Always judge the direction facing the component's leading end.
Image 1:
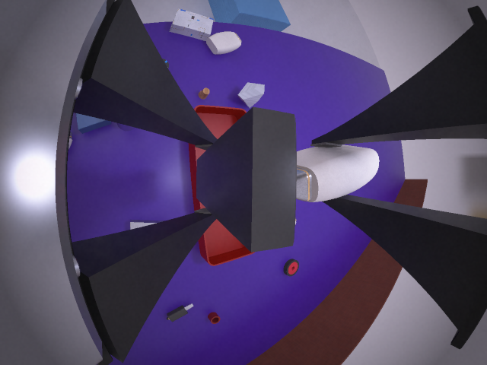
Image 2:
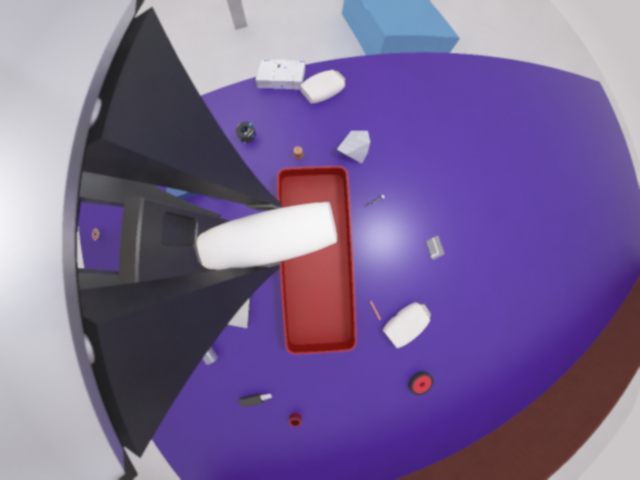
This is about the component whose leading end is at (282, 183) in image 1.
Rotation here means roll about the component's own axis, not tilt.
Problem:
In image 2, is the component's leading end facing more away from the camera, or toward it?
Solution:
Away
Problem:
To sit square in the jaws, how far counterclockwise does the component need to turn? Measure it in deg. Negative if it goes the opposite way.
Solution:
8.9
